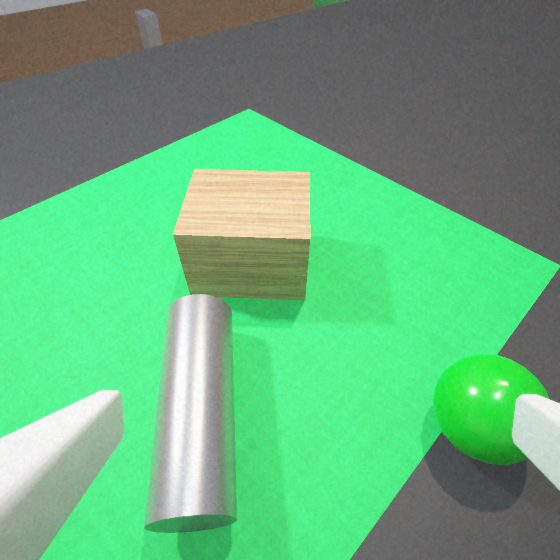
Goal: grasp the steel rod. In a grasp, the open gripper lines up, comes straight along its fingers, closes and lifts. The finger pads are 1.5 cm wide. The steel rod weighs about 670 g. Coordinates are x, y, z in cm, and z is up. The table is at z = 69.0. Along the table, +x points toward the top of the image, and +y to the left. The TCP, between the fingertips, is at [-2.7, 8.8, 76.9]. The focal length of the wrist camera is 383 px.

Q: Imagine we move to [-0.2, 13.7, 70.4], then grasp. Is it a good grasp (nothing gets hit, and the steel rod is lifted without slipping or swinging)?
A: Yes
